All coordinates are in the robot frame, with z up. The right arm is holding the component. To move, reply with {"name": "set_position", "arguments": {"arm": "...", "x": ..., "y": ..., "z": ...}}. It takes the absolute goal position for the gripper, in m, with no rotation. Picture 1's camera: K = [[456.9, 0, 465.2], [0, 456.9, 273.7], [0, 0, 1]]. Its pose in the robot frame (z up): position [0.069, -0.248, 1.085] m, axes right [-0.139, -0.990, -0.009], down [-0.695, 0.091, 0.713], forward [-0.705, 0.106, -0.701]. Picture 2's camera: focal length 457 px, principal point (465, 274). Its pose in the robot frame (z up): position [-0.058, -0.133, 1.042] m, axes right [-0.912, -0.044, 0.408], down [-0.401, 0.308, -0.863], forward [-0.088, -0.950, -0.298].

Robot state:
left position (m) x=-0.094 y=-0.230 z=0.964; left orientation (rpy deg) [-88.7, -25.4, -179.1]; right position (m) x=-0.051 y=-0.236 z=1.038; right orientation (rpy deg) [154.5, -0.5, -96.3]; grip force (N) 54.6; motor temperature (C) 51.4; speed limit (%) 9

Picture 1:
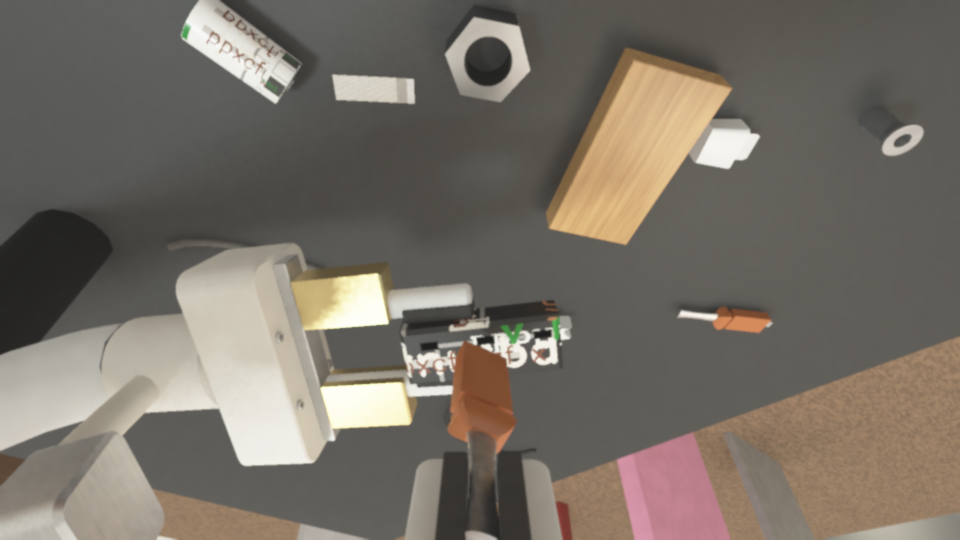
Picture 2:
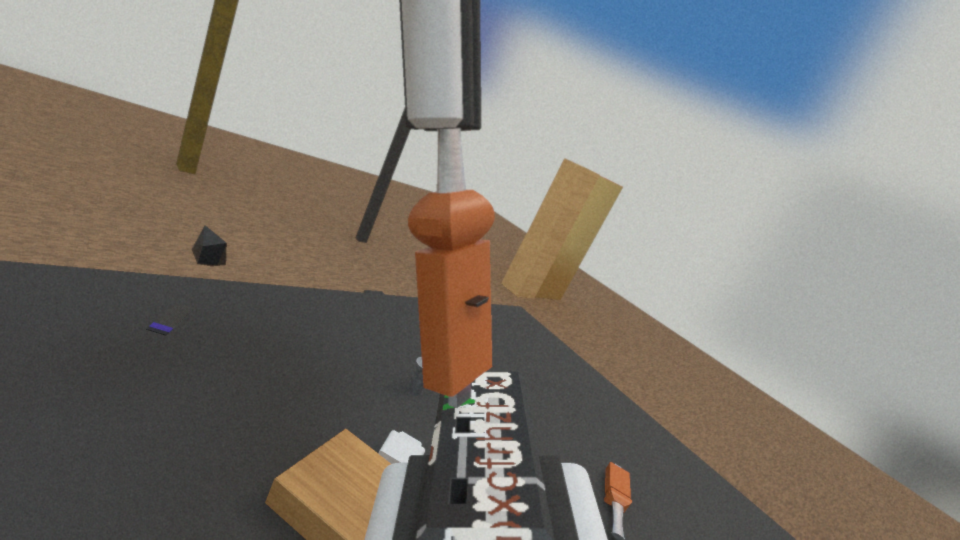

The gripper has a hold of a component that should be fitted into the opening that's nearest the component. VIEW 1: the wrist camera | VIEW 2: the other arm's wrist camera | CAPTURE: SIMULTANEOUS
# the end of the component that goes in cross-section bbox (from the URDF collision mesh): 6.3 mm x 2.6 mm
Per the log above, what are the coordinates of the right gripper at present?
x=-0.051 y=-0.236 z=1.038
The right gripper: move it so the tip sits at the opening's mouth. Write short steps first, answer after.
Now at x=-0.051 y=-0.236 z=1.038
Move by x=-0.004 y=-0.002 z=-0.007
x: -0.051 - 0.004 = -0.055
y: -0.236 - 0.002 = -0.238
z: 1.038 - 0.007 = 1.031
Answer: {"name": "set_position", "arguments": {"arm": "right", "x": -0.055, "y": -0.238, "z": 1.031}}
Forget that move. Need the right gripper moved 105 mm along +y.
{"name": "set_position", "arguments": {"arm": "right", "x": -0.051, "y": -0.131, "z": 1.038}}
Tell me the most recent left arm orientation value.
[-88.7, -25.4, -179.1]
